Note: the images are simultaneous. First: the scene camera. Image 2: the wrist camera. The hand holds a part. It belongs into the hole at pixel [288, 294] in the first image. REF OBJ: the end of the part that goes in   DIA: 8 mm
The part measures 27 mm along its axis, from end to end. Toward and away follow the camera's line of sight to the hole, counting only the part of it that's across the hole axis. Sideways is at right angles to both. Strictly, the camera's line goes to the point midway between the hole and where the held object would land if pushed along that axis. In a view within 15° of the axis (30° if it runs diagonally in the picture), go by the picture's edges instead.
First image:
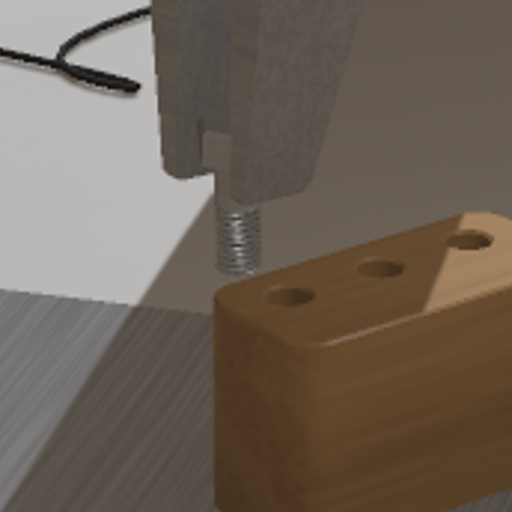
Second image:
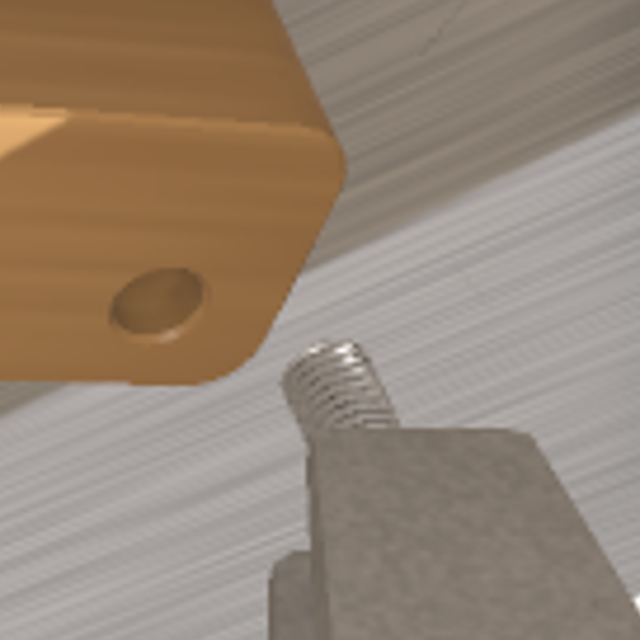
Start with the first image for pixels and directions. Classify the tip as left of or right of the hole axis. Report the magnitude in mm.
Left, 8.8 mm
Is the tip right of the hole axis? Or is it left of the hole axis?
Left
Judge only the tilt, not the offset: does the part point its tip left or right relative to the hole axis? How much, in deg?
0°
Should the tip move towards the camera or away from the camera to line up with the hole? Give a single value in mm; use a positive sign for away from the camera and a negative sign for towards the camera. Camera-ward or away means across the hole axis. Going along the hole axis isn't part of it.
8.8
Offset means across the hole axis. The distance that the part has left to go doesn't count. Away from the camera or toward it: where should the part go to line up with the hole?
Away from it
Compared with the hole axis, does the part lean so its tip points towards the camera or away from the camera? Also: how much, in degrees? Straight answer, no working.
Away, 2°
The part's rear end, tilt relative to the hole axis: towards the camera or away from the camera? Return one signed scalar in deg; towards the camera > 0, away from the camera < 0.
2
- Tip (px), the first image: (238, 267)
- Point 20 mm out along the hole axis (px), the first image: (289, 189)
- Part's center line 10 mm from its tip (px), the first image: (237, 214)
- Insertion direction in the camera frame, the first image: [0.02, 0.86, 0.52]
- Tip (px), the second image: (323, 370)
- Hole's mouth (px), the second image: (159, 306)
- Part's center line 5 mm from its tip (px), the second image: (342, 410)
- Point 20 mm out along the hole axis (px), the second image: (217, 473)
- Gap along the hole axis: 9.2 mm
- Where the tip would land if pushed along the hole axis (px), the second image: (293, 297)
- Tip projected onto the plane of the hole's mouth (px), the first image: (238, 315)
